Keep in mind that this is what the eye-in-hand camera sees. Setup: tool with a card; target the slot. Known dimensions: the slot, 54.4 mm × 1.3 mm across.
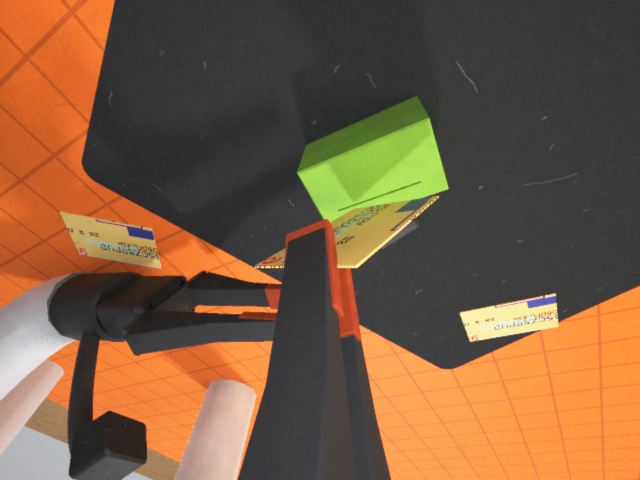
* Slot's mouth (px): (377, 197)
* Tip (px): (392, 203)
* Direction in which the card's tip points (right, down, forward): [0.59, -0.36, 0.72]
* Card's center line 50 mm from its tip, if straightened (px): (401, 262)
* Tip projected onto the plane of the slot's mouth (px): (390, 191)
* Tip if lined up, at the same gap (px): (378, 208)
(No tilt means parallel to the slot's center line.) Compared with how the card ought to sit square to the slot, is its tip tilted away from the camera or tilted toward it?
Away from the camera
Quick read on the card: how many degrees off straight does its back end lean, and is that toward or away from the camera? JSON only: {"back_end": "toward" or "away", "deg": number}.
{"back_end": "toward", "deg": 18}
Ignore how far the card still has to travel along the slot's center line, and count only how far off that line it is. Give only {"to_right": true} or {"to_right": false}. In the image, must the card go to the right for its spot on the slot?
{"to_right": false}
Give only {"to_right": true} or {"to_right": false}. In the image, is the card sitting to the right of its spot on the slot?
{"to_right": true}
